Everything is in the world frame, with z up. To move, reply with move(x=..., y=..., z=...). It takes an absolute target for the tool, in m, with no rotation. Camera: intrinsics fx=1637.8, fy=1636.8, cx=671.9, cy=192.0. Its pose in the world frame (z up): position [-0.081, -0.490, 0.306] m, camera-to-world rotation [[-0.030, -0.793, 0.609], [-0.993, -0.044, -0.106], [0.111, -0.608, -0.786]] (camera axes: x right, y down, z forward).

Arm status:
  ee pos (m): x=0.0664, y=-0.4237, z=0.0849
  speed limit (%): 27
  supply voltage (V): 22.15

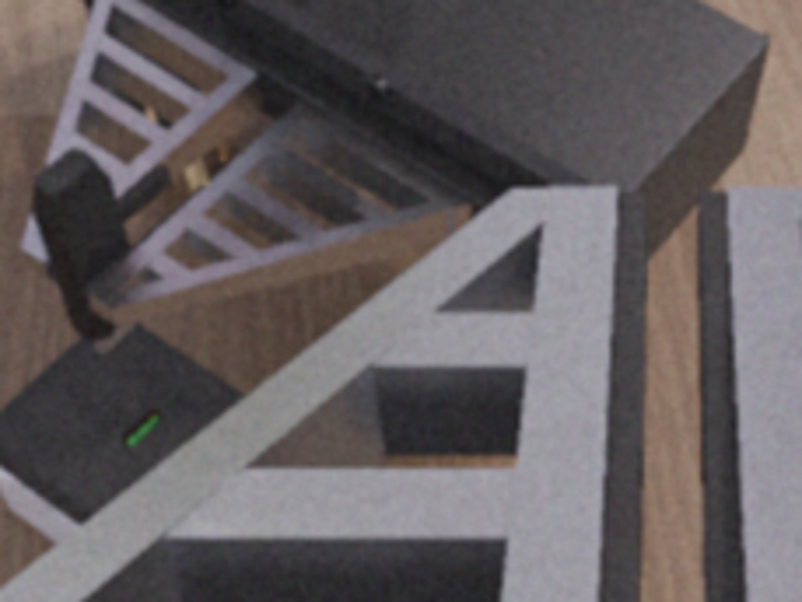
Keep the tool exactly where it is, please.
move(x=0.0664, y=-0.4237, z=0.0849)
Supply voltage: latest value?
22.15 V
